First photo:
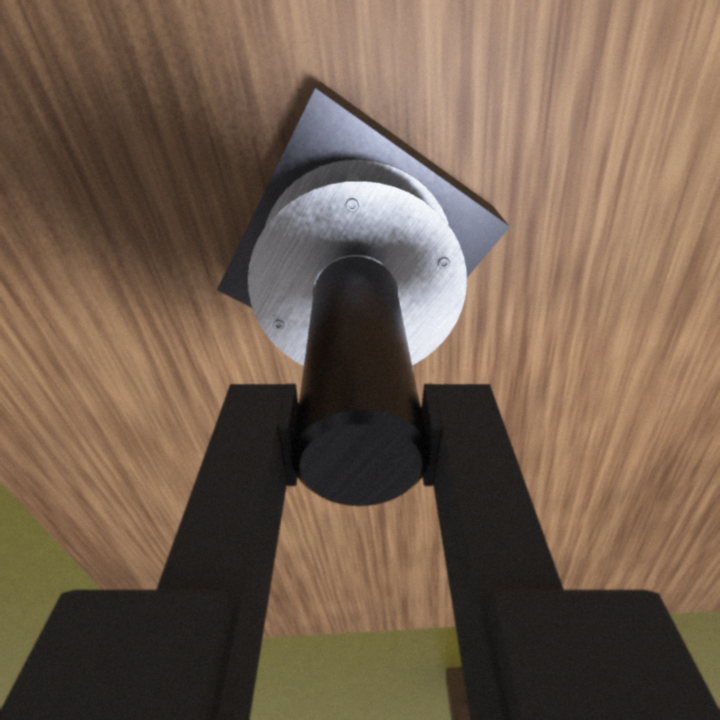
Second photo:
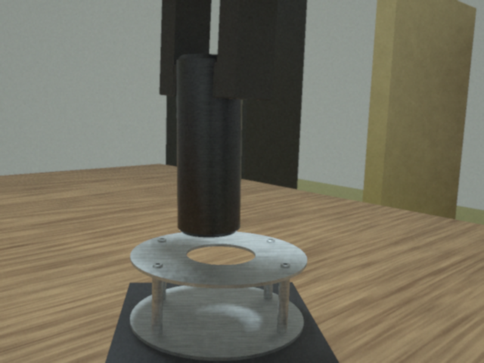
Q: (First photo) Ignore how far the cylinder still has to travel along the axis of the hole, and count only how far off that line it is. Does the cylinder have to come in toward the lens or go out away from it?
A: out
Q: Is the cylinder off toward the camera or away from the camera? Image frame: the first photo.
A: toward the camera
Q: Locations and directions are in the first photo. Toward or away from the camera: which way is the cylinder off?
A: Toward the camera
